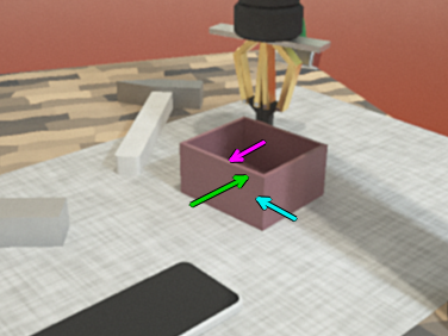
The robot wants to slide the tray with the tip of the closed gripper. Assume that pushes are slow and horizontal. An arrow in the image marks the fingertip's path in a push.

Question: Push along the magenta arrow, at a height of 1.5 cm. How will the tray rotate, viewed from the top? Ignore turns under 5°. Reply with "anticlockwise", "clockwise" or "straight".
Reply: anticlockwise
